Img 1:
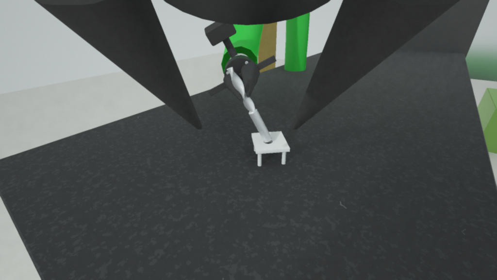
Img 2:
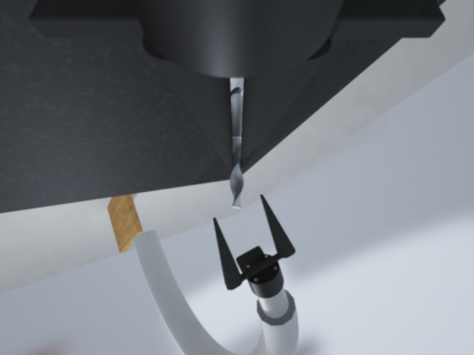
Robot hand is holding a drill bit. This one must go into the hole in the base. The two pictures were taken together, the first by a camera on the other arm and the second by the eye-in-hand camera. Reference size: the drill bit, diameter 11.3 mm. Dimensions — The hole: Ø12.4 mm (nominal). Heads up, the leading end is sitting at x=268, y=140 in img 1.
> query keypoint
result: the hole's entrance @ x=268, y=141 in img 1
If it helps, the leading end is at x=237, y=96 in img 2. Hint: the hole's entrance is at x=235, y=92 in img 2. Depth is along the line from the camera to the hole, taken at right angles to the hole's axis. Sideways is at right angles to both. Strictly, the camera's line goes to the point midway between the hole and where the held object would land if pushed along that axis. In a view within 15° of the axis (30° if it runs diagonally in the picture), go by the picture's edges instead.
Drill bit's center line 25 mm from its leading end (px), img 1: x=260, y=125
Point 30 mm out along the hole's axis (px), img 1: x=268, y=120
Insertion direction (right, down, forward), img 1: [0.02, 0.88, 0.48]
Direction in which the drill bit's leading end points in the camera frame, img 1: [0.46, 0.78, 0.43]
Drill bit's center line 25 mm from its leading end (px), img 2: x=237, y=119
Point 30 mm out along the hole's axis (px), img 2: x=250, y=117
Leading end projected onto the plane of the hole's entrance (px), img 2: x=235, y=94
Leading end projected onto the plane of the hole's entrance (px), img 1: x=268, y=142

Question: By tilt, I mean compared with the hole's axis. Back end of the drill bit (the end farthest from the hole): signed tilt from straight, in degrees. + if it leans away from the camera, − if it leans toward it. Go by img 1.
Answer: -2.9°

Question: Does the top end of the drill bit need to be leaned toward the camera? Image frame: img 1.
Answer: No

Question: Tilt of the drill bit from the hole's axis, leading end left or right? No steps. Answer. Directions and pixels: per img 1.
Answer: Right

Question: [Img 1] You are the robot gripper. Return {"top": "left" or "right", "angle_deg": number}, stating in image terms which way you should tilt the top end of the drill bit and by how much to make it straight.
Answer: {"top": "right", "angle_deg": 25.9}

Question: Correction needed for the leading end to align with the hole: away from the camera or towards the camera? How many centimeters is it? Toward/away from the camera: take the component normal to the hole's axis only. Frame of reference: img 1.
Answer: 0.23 cm away
